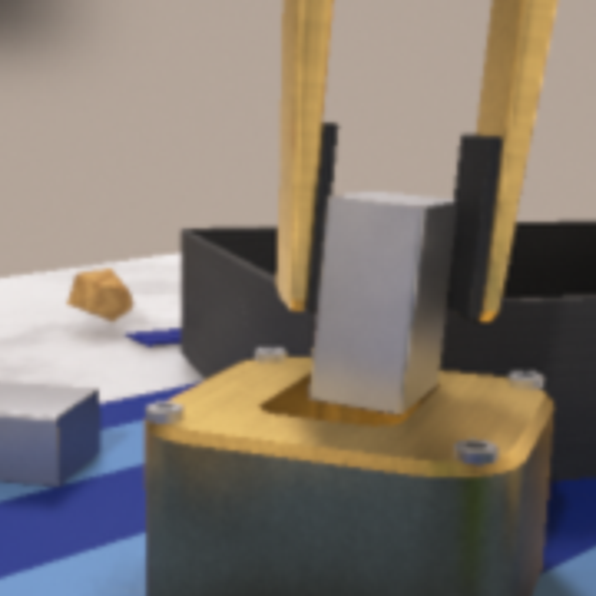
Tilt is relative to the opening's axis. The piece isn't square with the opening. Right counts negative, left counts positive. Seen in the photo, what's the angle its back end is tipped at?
-4°
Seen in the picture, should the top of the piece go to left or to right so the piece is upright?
left
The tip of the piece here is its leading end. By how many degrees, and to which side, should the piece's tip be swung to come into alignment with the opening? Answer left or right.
4 degrees, right
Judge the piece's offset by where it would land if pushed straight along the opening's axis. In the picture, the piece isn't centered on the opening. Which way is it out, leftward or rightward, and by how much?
Rightward, 3.5 mm
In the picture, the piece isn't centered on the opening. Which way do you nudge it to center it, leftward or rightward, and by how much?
Leftward, 3.5 mm
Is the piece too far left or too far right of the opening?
right
